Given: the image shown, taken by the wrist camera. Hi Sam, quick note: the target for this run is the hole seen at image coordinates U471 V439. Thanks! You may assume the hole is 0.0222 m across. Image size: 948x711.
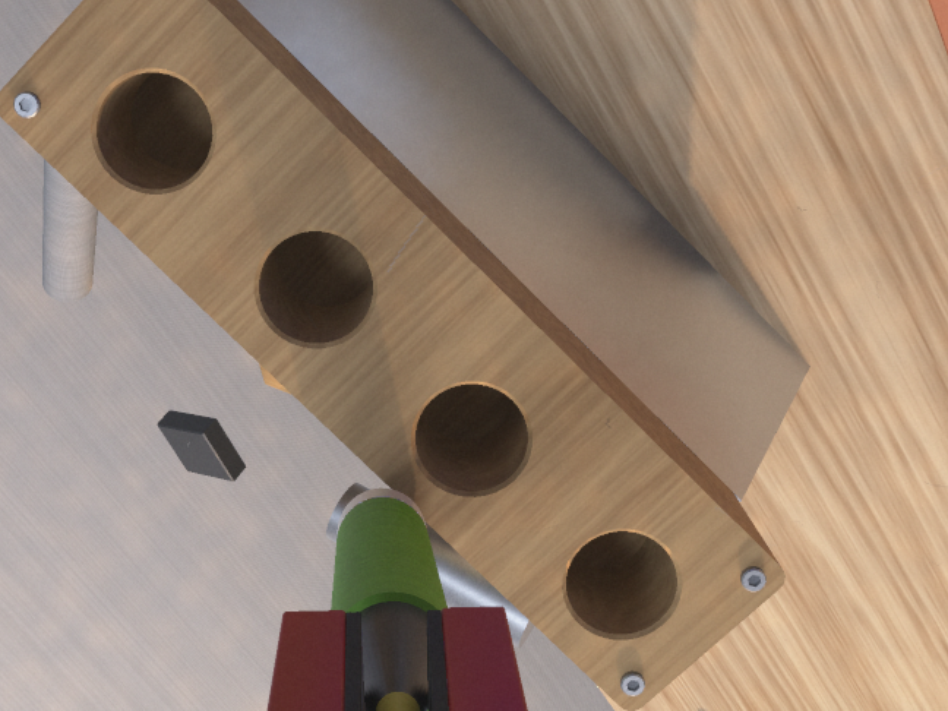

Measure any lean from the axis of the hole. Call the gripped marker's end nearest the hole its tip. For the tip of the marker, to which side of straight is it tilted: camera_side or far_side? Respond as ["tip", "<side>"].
["tip", "far_side"]

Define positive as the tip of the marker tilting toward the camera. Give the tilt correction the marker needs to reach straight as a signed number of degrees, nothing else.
11.5

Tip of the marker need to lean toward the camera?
Yes

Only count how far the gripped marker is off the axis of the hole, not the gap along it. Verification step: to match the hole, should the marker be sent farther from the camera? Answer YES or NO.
NO

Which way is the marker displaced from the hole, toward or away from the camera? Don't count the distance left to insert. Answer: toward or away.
away

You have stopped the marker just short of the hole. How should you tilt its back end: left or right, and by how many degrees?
Left, 2.7°

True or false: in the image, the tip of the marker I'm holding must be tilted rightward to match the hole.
True

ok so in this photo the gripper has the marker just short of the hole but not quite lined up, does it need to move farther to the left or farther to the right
farther to the right

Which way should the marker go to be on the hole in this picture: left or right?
right
